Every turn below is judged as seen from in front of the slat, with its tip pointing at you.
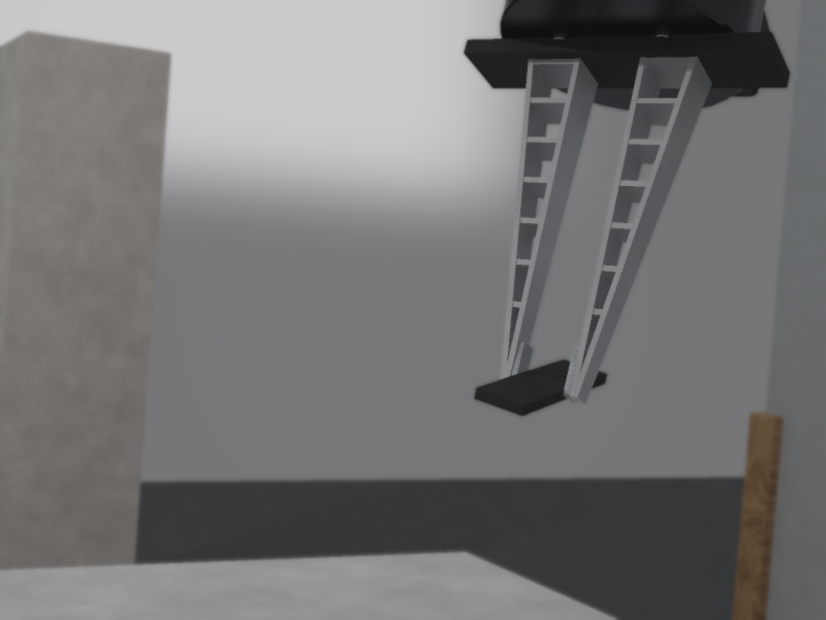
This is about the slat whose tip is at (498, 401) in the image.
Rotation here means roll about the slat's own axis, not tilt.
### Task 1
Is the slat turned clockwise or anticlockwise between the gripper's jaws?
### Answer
clockwise
